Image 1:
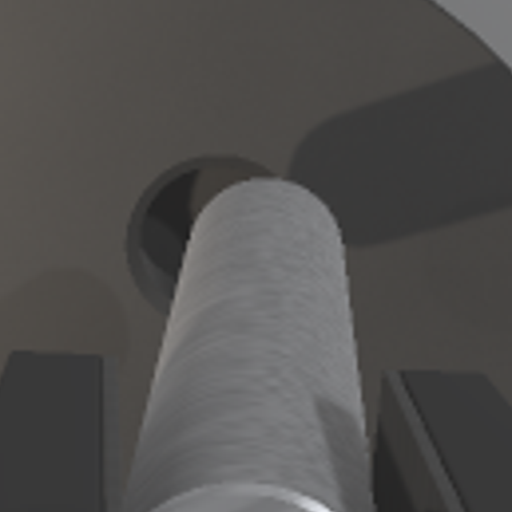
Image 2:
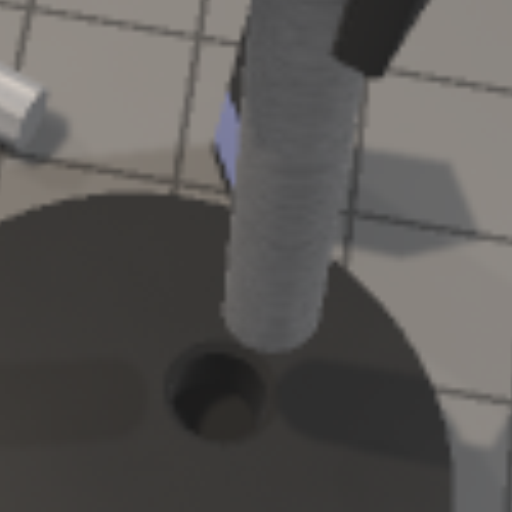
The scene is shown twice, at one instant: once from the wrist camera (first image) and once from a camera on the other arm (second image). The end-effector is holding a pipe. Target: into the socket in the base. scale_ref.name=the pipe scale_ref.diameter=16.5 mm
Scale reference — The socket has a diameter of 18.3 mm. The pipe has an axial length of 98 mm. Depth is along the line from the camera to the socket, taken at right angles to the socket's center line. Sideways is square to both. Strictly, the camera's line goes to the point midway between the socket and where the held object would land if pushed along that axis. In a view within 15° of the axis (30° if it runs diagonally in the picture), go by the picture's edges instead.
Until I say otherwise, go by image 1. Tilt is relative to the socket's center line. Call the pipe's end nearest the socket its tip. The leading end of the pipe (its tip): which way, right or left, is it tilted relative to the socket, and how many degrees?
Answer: Right, 8°

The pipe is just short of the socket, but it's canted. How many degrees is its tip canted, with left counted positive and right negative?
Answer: -8°

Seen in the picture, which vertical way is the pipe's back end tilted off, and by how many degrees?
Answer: Up, 2°

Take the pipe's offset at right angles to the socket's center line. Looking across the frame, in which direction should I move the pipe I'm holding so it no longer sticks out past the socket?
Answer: To the left.

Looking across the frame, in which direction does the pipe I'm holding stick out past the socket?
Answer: To the right.

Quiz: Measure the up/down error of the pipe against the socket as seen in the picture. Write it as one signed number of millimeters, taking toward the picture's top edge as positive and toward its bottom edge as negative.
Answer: +5.2 mm
